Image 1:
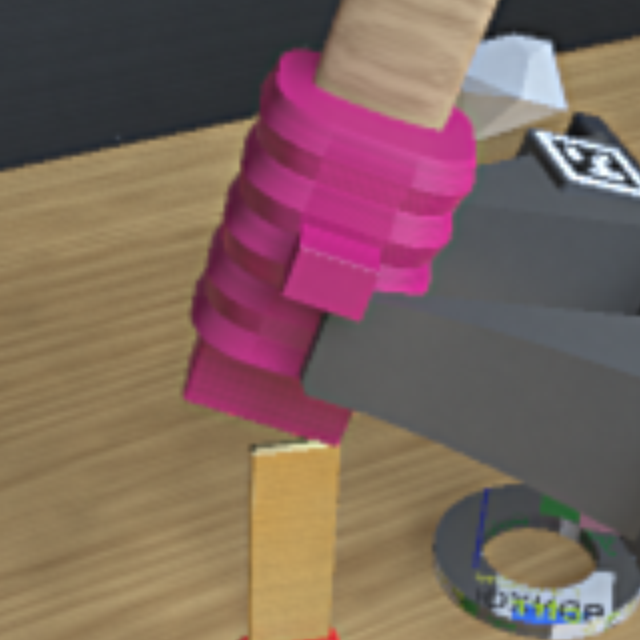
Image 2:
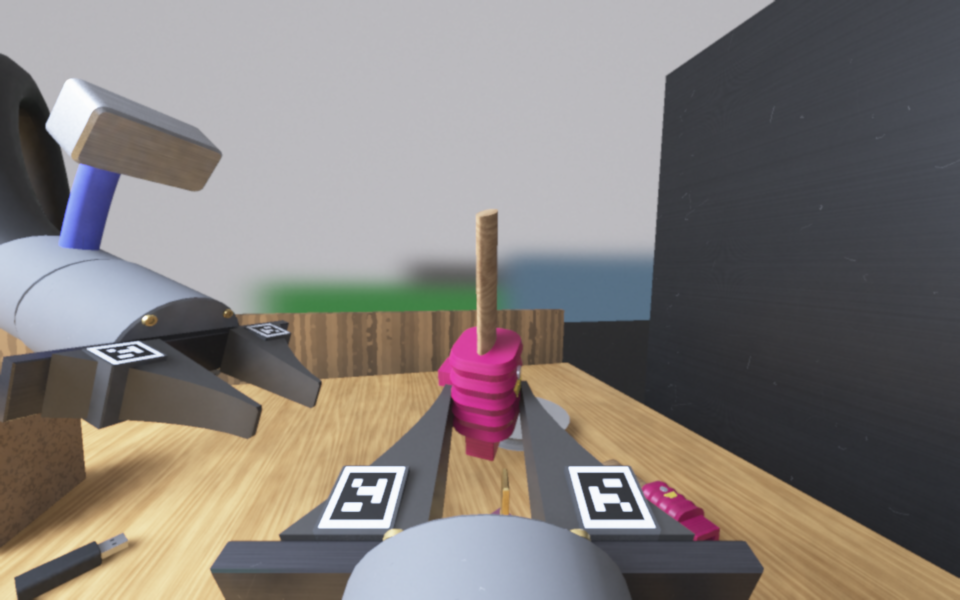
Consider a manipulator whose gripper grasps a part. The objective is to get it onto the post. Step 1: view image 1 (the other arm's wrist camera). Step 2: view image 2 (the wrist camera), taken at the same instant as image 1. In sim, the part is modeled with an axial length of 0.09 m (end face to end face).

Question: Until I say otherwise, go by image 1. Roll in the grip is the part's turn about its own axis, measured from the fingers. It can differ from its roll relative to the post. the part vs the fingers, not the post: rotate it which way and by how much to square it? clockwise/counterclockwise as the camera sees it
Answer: counterclockwise, 16.6°
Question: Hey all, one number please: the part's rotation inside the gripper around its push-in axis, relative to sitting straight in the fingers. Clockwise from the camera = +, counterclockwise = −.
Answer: 16.6°
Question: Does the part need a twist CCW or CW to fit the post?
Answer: It needs a 16.6° twist CCW.
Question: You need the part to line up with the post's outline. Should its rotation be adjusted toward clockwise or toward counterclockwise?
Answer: It should be adjusted toward counterclockwise.
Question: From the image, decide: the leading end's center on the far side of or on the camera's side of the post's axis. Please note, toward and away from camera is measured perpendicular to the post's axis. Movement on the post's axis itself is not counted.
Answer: Camera's side
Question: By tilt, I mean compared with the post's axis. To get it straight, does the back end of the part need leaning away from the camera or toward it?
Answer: Toward the camera
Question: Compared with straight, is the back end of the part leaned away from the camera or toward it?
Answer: Away from the camera
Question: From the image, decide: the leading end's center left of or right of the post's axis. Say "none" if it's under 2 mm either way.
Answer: Left
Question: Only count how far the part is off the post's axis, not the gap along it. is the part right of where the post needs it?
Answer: no
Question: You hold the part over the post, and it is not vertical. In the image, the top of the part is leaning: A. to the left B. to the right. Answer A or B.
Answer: B
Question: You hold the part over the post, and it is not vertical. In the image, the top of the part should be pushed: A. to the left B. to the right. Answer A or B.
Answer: A
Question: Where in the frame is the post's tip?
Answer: [295, 441]
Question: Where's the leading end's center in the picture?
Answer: [262, 402]
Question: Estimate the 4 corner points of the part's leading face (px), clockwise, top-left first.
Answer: [188, 356], [340, 405], [338, 449], [179, 400]
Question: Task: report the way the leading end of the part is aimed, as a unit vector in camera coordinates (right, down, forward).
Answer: [-0.33, 0.76, 0.56]
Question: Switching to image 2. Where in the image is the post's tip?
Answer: [505, 477]
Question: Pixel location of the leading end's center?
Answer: [487, 437]
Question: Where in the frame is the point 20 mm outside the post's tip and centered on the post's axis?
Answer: [506, 428]
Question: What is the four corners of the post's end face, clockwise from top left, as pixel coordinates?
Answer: [502, 468], [506, 468], [508, 488], [503, 488]
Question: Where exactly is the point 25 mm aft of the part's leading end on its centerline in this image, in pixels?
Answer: [487, 387]
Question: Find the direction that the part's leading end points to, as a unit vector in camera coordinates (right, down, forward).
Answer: [0.00, 0.92, 0.38]
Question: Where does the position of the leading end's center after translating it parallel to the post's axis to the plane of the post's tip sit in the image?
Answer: [486, 467]
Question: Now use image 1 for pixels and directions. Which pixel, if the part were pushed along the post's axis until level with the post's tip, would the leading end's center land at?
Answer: [261, 477]
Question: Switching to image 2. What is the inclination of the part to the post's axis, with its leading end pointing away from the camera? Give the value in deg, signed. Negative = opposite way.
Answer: 17.4
